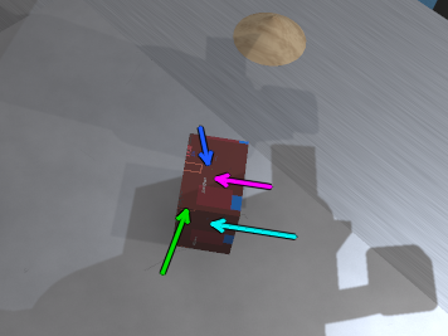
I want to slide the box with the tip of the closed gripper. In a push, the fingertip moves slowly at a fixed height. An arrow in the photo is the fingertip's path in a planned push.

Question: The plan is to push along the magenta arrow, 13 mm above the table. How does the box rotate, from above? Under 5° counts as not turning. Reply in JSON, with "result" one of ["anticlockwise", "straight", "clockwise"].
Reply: {"result": "anticlockwise"}
